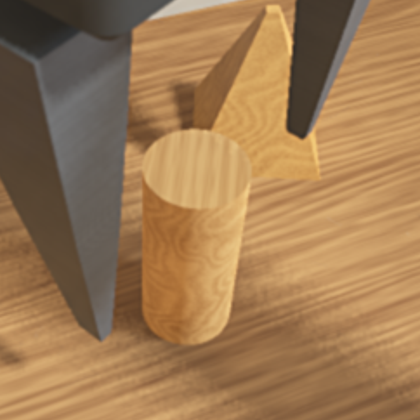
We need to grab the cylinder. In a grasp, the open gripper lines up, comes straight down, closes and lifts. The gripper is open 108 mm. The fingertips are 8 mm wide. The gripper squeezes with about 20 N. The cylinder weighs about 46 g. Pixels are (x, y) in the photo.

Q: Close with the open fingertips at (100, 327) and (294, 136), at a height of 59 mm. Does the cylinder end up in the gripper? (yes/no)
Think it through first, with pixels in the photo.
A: Way in: clear.
The fingers overlap it by 22 mm from their tips.
Width at the pads: 34 mm
Once gripped, the pads press on it head-on.
Weight: about 46 g
Center of mass: (190, 244), 7 mm horizontally from the middle of where it's gripped
The pads can hold that.
Answer: yes
